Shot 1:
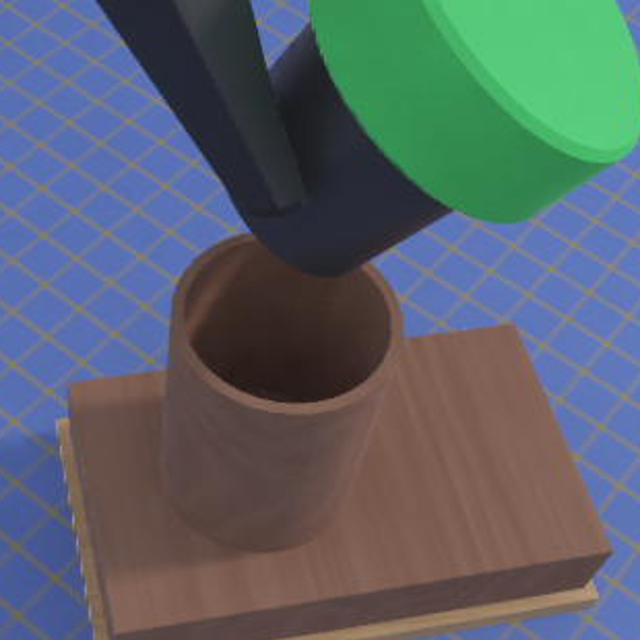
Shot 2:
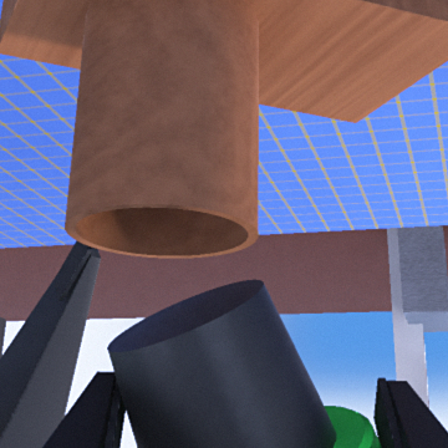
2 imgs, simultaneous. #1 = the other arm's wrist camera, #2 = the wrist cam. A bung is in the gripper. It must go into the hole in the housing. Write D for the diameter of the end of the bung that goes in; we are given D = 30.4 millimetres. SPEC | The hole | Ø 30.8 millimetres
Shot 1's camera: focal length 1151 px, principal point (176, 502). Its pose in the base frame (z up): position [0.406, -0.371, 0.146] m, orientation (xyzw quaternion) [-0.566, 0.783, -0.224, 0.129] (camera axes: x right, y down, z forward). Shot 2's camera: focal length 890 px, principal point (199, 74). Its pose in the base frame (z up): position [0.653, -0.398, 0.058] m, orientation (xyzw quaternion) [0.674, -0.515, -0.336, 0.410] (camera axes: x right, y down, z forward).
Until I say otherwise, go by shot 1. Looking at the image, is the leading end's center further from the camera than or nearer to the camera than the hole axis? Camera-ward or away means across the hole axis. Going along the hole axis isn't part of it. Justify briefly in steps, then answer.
Shot 1: leading end at (296, 190), hole at (287, 317)
Shot 2: leading end at (185, 314), hole at (161, 233)
Let g be the gap along the axis, d the offset away from shot 1's camera, and s the offset to the right in shot 1
s ≈ -2.4 mm
In shot 1 it looks 17.3 mm out along the axis: 0.64 g + 0.77 d + 0.01 s = 17.3
In shot 2 it looks 12.6 mm out along the axis: 0.96 g - 0.2 d + 0.18 s = 12.6
Solving: g = 15.6 mm, d = 9.6 mm
Answer: further
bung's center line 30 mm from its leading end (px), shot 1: (458, 54)
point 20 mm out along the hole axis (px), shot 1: (308, 220)
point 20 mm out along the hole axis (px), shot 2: (155, 349)
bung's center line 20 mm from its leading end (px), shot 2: (232, 431)
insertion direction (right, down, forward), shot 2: [0.03, -0.90, 0.44]
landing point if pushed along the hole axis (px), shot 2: (189, 220)
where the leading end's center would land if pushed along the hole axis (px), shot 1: (281, 265)
